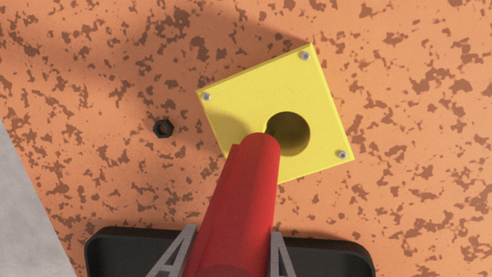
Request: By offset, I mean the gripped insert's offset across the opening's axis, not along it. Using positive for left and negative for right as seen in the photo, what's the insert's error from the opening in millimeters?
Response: +11 mm
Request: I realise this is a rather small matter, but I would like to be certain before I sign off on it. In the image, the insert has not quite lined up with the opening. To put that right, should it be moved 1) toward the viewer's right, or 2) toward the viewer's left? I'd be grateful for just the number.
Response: 1
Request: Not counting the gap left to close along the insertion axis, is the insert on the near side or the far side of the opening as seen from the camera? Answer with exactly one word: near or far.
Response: far
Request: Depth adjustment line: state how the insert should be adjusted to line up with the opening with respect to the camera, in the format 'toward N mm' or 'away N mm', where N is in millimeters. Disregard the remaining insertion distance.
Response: toward 12 mm
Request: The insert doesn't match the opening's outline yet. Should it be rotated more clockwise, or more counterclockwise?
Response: It should be rotated more counterclockwise.
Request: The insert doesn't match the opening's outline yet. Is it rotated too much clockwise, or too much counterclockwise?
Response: It's rotated too much clockwise.
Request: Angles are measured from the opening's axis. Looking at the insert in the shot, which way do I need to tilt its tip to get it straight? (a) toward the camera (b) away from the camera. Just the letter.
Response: b
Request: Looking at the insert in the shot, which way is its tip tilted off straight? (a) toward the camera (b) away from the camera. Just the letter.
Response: a
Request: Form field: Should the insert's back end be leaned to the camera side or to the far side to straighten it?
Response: The back end should be leaned 10° to the camera side.
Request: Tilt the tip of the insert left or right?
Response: Right
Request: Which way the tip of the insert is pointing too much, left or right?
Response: It points too much to the left.
